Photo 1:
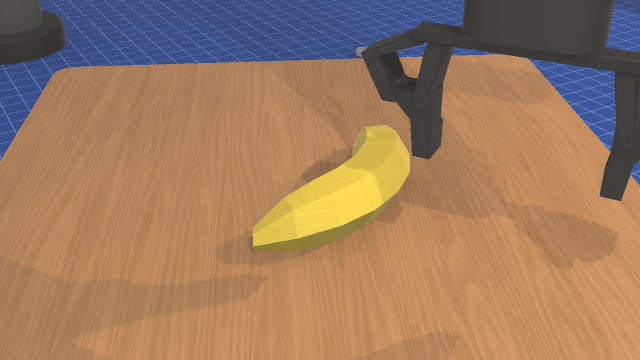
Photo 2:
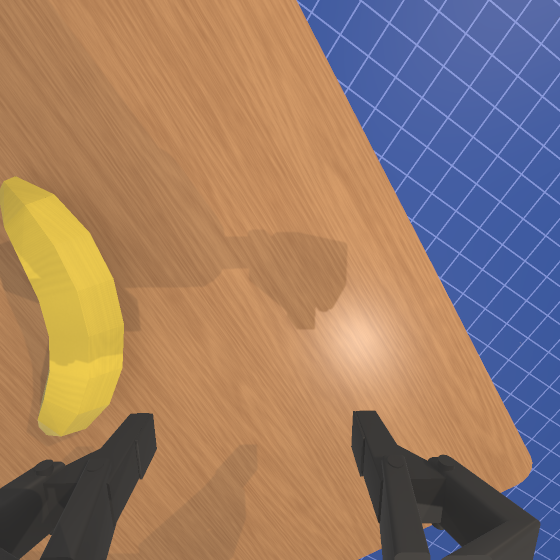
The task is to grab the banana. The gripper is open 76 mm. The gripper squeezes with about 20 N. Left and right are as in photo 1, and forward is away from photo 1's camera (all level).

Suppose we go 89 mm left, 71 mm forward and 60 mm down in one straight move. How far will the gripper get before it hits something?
About 58 mm
